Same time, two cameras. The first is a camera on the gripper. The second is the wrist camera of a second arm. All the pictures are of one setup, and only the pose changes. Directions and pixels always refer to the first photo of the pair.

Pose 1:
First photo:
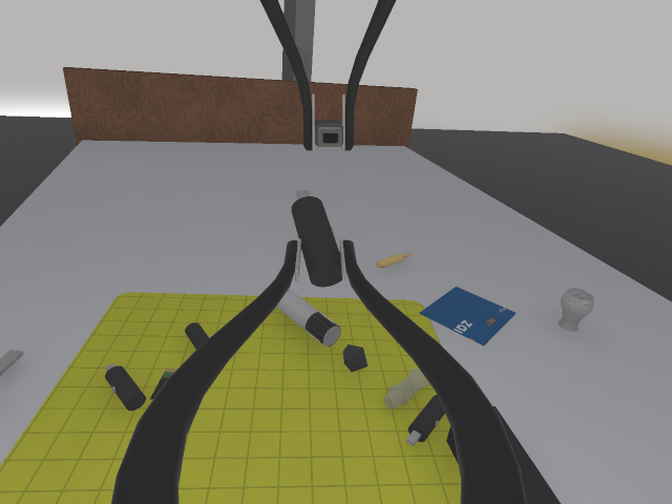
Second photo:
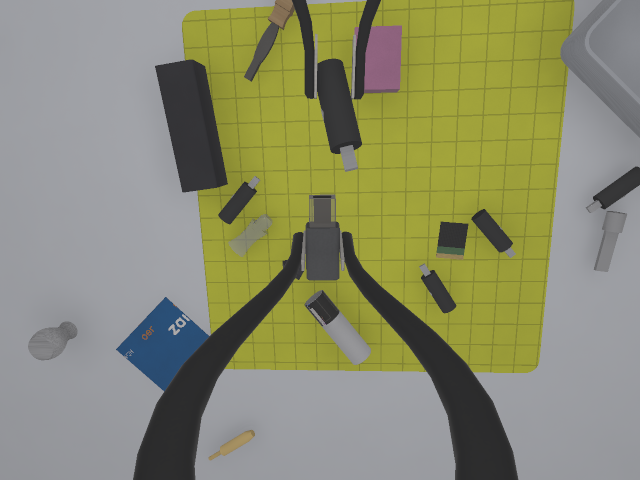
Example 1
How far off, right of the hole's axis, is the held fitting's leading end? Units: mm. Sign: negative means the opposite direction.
-12.3

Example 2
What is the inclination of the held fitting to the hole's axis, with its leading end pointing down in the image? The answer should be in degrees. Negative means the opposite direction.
-26.8

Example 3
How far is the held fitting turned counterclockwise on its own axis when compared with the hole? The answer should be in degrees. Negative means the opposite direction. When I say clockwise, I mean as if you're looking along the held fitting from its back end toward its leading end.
-4.4

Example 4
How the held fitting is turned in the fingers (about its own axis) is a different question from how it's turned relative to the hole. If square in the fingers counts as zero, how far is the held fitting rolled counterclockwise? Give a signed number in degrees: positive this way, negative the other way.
-7.8

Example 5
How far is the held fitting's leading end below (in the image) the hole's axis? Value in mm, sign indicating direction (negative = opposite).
+21.8

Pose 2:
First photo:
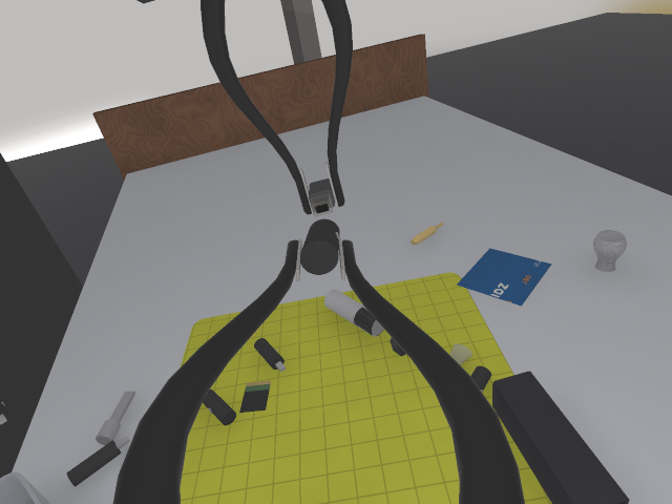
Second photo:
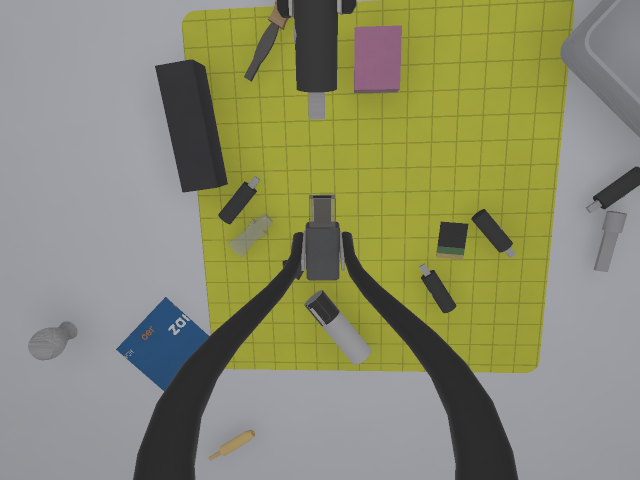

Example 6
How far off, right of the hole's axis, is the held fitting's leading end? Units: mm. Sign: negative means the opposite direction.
+1.3

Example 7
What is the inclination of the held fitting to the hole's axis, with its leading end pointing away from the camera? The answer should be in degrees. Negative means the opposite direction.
+11.0

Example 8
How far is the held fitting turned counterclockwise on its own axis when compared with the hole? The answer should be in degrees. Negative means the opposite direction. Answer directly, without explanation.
-1.5

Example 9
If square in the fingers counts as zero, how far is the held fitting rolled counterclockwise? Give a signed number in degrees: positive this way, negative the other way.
+13.2

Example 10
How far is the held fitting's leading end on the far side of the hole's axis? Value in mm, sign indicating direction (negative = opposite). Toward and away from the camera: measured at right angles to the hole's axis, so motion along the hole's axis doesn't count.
-1.3

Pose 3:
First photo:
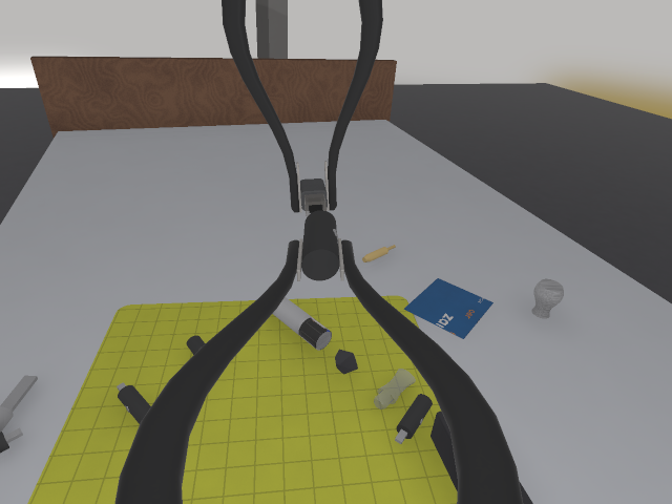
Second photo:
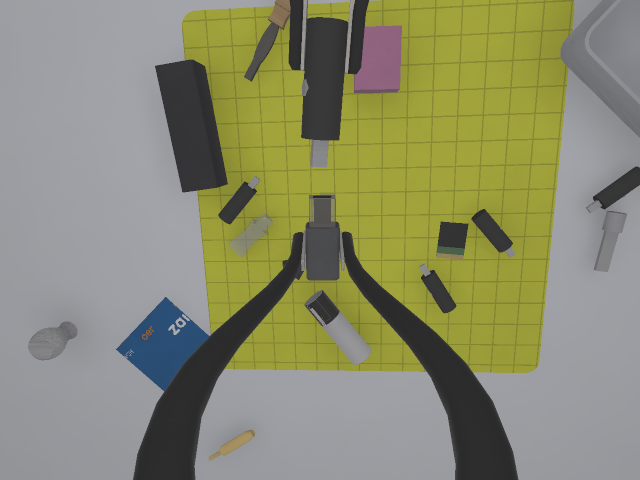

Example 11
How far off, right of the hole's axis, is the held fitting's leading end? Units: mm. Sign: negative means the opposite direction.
+1.3

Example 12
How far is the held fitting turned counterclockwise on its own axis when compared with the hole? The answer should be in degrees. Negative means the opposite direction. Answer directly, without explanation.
+16.2

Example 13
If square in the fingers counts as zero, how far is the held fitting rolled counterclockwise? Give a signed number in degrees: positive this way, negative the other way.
+18.2

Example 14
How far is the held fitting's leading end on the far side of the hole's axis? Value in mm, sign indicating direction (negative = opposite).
-0.9

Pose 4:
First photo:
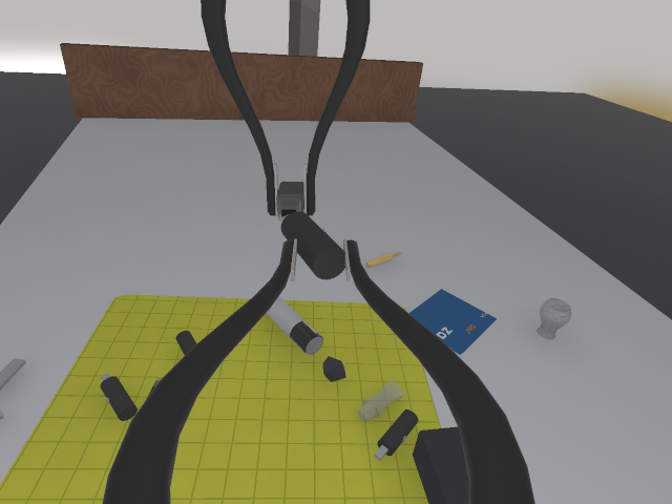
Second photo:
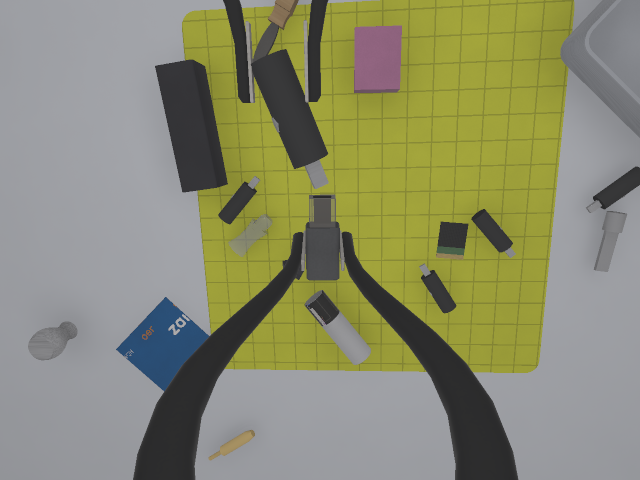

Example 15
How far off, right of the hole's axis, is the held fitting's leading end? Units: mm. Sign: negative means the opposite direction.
+0.3

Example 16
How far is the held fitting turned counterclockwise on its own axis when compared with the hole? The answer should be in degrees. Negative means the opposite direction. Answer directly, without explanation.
+14.0

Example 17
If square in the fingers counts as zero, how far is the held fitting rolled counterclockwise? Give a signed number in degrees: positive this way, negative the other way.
+14.0

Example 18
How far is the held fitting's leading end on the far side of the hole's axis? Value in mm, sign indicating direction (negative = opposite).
+0.2
